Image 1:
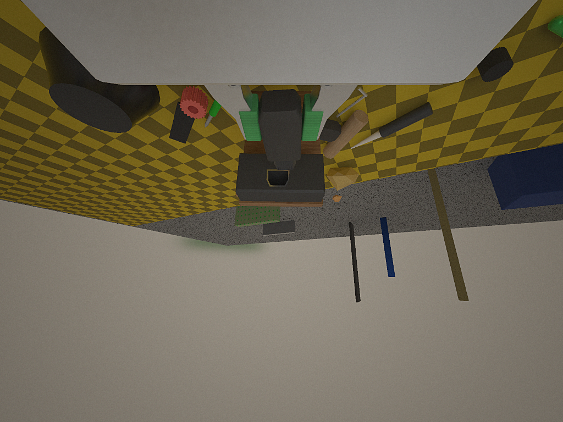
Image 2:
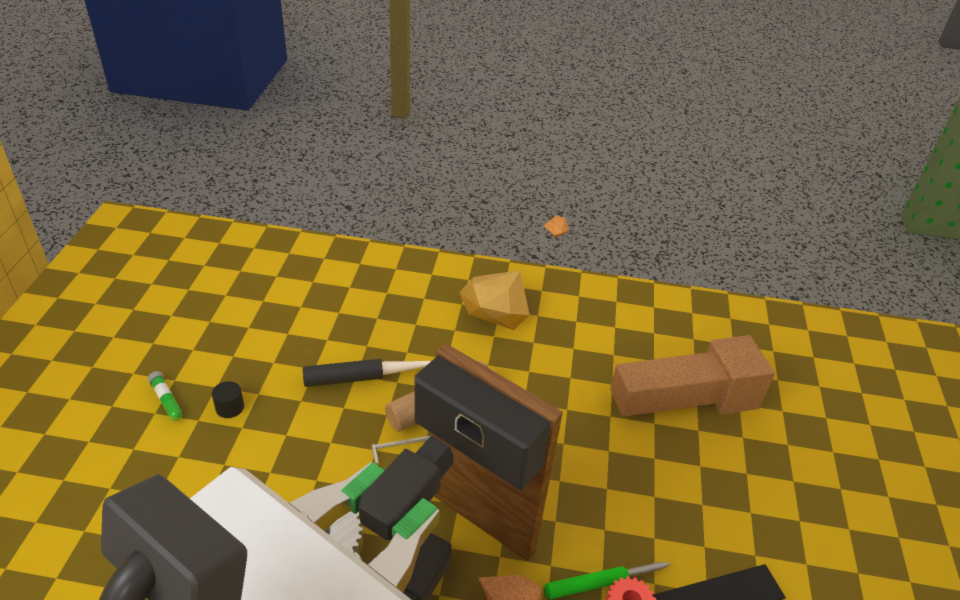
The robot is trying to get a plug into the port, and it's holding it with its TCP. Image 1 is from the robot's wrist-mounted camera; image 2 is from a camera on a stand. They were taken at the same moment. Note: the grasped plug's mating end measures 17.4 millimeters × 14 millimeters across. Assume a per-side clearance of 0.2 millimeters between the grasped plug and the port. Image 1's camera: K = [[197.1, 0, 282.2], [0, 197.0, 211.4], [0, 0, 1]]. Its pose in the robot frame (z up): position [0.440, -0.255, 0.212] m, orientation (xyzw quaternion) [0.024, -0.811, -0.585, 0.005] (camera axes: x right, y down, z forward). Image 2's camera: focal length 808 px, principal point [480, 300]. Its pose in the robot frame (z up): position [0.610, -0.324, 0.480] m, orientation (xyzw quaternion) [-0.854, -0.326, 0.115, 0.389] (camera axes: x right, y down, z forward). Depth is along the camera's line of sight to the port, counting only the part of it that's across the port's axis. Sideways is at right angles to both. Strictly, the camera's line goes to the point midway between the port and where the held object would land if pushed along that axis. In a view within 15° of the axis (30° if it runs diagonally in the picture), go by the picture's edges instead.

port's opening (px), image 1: [277, 177]
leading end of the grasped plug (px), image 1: [285, 162]
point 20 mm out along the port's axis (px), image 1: [276, 165]
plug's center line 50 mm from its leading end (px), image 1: [280, 111]
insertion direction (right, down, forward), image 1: [0.02, 0.32, 0.95]
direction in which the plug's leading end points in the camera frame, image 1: [0.07, 0.34, 0.94]
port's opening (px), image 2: [469, 429]
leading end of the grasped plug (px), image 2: [440, 448]
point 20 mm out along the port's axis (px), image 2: [446, 452]
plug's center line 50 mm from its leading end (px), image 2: [382, 514]
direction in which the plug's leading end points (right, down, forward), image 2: [0.56, -0.55, 0.62]
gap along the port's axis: 17.2 mm
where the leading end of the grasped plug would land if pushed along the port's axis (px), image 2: [459, 429]
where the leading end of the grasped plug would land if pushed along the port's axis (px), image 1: [285, 173]
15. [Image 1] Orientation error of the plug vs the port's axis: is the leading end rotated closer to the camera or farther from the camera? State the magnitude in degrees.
closer, 1 degree
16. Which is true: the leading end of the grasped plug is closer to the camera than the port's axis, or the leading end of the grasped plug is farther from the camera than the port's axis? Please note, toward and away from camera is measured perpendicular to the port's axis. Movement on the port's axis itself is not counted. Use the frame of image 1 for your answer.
farther
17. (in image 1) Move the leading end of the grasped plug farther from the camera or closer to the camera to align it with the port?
closer
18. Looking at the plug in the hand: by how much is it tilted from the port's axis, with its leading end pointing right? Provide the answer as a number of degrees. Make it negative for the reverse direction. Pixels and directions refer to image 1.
3
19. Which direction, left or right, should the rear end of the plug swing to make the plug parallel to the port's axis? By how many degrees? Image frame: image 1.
right, 3 degrees
